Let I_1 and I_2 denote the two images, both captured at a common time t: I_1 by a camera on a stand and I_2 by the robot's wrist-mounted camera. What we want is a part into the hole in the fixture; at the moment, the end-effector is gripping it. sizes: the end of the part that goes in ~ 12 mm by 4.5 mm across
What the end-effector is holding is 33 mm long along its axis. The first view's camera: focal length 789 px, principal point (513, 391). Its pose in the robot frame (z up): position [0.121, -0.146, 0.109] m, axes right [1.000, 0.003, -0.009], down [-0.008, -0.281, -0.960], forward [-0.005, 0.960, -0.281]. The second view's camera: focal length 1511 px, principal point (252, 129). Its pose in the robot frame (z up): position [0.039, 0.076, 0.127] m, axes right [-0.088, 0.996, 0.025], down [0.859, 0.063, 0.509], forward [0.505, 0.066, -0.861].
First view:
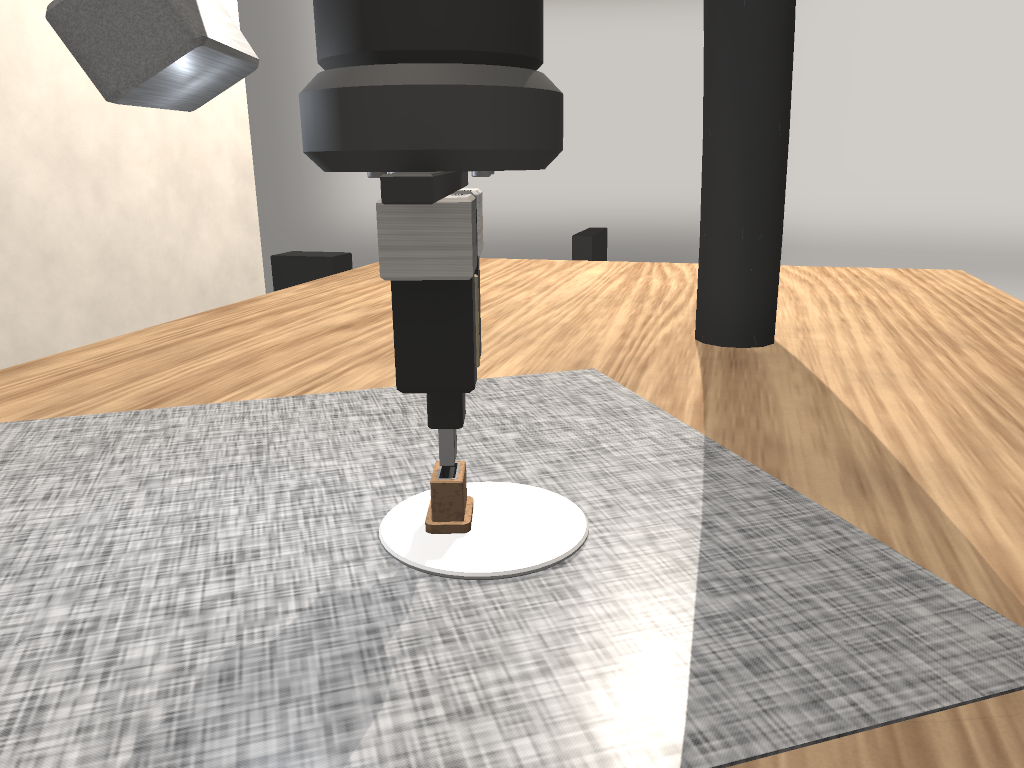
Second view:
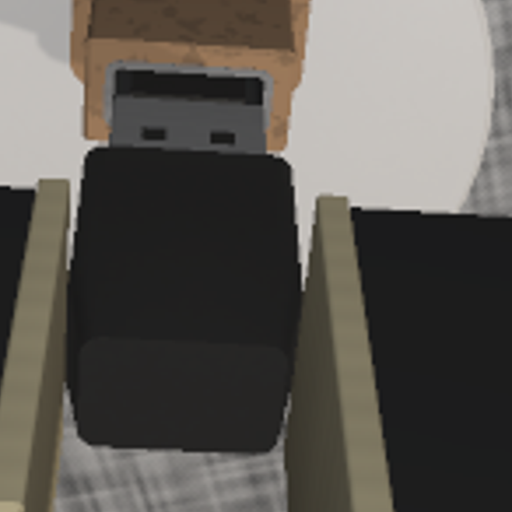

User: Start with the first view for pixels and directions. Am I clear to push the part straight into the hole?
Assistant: Yes. It's lined up and straight, so push it straight in.

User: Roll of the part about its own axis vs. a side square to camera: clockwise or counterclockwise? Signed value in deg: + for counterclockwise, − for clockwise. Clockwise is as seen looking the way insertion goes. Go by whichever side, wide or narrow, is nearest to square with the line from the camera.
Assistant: -5
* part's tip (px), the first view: (448, 458)
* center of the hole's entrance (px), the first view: (448, 470)
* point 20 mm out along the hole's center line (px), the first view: (446, 408)
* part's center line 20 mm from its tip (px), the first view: (446, 396)
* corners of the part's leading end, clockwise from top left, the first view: (442, 451), (457, 451), (454, 466), (439, 466)
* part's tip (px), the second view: (187, 123)
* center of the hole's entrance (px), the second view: (188, 98)
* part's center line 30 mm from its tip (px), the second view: (181, 363)
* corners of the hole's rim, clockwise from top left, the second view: (114, 68), (265, 78), (259, 128), (111, 119)
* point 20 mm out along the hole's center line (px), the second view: (184, 237)
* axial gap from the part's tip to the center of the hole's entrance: 4 mm
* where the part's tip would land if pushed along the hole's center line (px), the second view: (187, 100)
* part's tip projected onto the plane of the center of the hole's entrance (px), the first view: (449, 470)

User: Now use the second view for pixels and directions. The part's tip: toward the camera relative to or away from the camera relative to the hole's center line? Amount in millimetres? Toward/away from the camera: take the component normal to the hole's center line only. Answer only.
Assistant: 0 mm
